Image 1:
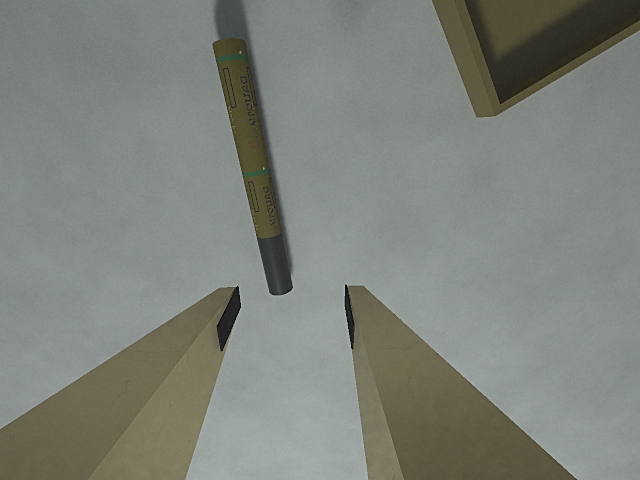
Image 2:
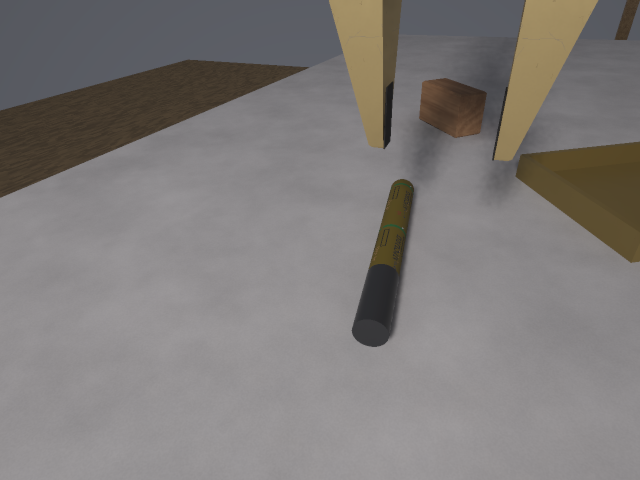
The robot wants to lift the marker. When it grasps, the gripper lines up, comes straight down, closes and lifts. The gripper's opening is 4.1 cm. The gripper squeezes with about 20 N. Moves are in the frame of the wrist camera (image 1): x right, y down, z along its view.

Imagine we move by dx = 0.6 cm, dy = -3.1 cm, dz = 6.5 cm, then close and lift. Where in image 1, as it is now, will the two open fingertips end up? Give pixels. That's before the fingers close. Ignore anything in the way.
(279, 224) and (345, 224)

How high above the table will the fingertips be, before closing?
0.6 cm

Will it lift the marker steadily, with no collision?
No.

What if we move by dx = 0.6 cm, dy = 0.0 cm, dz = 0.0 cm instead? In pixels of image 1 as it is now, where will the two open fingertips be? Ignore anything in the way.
(254, 296) and (359, 295)

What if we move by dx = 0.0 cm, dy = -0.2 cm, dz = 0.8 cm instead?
(245, 286) and (343, 285)
